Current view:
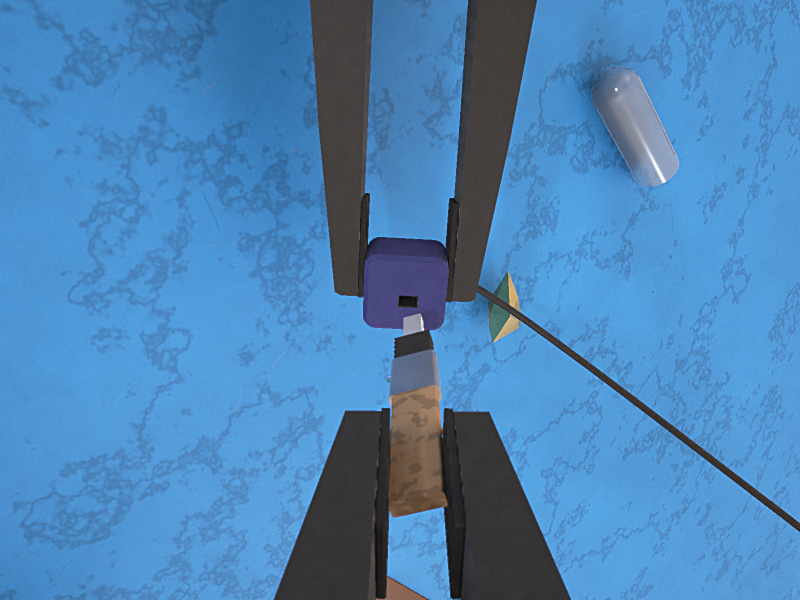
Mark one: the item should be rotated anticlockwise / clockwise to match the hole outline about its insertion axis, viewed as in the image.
clockwise
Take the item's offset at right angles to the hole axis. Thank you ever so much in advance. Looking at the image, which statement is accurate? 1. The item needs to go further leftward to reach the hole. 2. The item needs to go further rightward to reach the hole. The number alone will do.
1
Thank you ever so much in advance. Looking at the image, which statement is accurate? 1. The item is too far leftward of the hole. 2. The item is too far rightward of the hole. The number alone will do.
2
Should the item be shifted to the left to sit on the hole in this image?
Yes
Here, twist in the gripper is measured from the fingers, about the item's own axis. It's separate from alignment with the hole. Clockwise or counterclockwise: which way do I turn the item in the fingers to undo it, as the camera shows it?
clockwise
